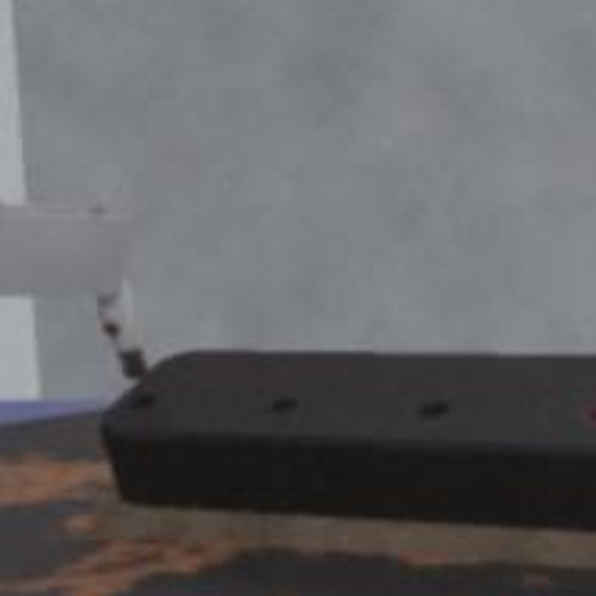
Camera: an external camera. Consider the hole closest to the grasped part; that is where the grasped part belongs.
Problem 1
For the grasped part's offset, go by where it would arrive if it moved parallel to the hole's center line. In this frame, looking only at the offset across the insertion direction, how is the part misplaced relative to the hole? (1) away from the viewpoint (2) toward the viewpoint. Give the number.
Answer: 1
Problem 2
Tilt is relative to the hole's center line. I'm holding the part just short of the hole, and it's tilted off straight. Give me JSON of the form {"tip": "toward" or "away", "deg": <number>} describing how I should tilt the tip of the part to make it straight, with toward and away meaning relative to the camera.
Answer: {"tip": "toward", "deg": 6}
